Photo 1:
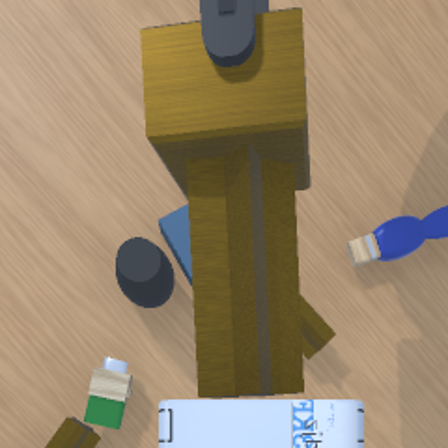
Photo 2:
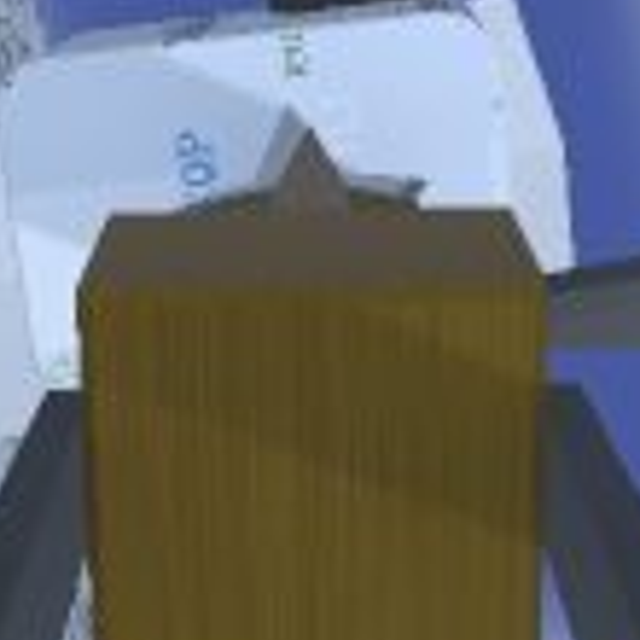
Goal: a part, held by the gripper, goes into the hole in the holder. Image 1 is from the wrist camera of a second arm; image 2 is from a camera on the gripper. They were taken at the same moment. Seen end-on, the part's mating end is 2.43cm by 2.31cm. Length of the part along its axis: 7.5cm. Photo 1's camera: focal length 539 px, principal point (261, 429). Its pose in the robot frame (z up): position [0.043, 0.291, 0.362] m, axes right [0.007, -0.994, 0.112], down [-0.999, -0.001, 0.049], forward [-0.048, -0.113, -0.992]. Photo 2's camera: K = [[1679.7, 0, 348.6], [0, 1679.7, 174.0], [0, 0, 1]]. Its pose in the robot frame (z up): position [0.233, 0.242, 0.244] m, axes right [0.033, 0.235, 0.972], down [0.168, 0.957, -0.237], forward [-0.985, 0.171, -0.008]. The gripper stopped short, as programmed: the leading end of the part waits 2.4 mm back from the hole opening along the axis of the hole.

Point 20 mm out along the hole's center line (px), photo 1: (246, 321)
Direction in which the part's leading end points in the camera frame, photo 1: [0.05, 1.00, 0.03]
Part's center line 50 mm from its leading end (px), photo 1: (238, 177)
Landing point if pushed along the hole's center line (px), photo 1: (249, 406)
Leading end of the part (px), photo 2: (311, 234)

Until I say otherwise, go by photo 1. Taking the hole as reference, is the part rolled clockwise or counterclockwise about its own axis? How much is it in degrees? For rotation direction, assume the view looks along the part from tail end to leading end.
Clockwise, 7°
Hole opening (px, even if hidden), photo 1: (246, 406)

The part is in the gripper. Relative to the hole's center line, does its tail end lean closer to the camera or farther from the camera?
Closer

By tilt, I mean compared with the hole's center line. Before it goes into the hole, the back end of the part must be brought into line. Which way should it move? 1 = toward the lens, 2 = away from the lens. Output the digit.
2
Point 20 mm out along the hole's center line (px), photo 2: (295, 278)
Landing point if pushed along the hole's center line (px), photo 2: (312, 230)
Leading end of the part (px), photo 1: (249, 395)
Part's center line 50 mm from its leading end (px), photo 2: (313, 387)
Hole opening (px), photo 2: (305, 236)

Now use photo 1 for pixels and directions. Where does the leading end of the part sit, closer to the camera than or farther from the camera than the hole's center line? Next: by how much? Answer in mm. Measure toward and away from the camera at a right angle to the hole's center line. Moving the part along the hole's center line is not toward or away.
Closer, 0.9 mm

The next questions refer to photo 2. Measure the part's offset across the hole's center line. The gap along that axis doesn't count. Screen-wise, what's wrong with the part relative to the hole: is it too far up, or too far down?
It's too far up on the screen.

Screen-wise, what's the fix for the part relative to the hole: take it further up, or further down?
Take it further down on the screen.

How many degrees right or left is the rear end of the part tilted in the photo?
3° right.

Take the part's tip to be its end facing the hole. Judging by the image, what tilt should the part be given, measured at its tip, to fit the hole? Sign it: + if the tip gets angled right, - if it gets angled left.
3°
